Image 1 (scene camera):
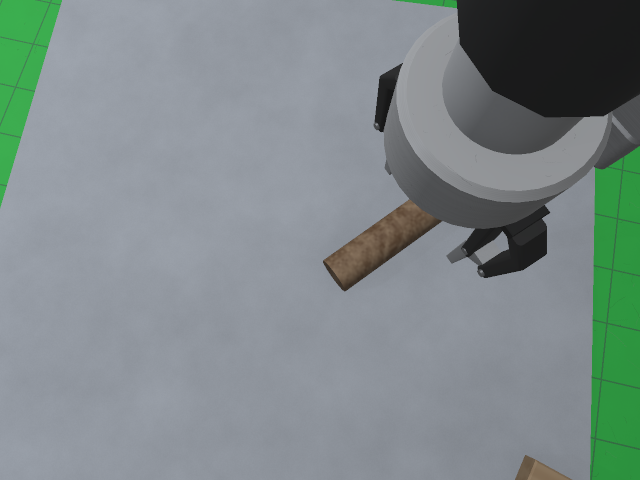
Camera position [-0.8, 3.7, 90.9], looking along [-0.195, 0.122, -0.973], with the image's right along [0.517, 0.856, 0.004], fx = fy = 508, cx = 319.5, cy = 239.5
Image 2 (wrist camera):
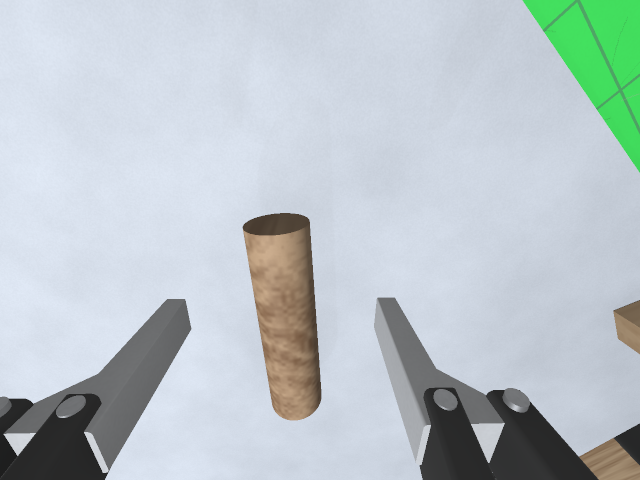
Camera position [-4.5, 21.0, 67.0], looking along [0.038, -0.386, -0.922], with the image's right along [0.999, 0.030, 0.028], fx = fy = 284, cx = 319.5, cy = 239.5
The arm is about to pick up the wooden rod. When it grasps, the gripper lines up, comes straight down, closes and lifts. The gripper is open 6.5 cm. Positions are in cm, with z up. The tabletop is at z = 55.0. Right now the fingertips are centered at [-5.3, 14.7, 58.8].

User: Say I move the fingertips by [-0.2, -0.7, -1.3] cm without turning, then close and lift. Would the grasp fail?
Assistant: Yes
